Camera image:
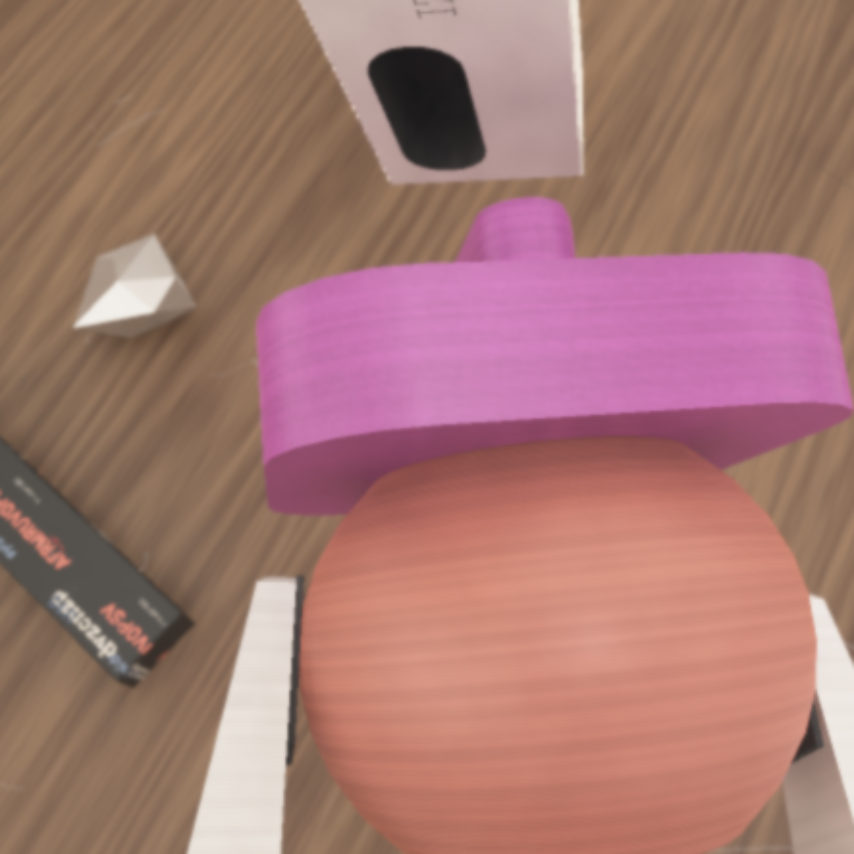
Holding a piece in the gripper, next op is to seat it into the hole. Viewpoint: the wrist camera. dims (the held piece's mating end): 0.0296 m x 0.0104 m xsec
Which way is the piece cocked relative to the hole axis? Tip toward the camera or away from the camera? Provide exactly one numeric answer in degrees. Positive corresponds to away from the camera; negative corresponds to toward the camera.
0

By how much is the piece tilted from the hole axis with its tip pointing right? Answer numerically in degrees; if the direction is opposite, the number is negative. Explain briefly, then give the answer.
Tip at (502,248)
50 mm back along its center line: (554,690)
If it were straight, that would be at (496,692)
The difference has a component of 57.9 px right
At about 9.48 px/mm, that's 57.9 / 9.48 = 6.1 mm
Its tail end leans asin(6.1 / 50) = 7° that way, so its tip points left
Final answer: -7

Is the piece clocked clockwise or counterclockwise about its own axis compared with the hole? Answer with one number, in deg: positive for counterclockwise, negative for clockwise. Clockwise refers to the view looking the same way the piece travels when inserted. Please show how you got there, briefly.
Across its tip, its midline runs from (461,249) to (542,246)
Matched to the hole, that would run from (460,254) to (543,241)
So it's rolled about 18° clockwise
Final answer: -18

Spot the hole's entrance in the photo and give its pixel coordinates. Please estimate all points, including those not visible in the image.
(431,115)

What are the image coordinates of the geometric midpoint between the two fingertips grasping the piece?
(542,598)

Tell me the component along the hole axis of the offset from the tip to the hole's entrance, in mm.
17.5 mm

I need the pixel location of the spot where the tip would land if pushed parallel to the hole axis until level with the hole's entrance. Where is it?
(503,114)

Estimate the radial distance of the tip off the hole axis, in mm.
8.9 mm
